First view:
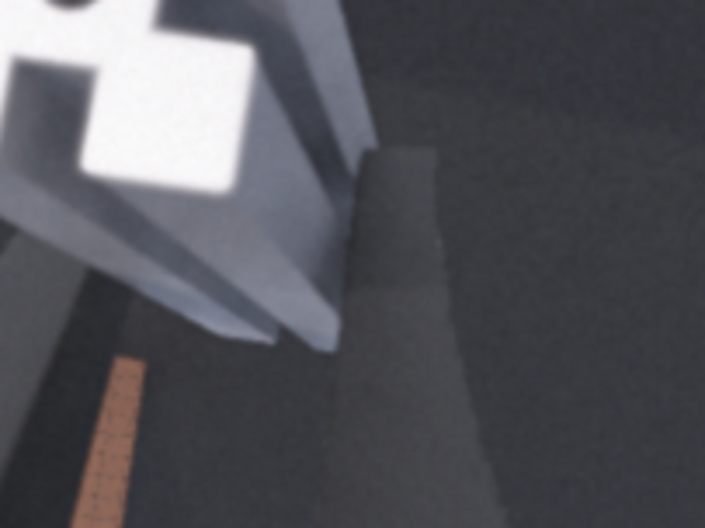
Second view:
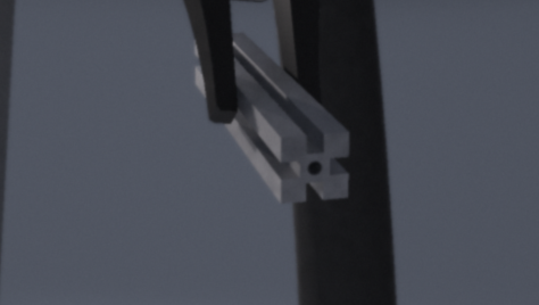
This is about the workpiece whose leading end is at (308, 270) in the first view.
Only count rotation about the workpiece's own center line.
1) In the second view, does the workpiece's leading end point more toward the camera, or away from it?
Toward
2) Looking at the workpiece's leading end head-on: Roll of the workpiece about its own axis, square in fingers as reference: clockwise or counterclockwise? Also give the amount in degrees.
Counterclockwise, 8°
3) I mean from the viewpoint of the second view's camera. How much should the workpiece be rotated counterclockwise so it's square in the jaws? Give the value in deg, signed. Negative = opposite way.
-8
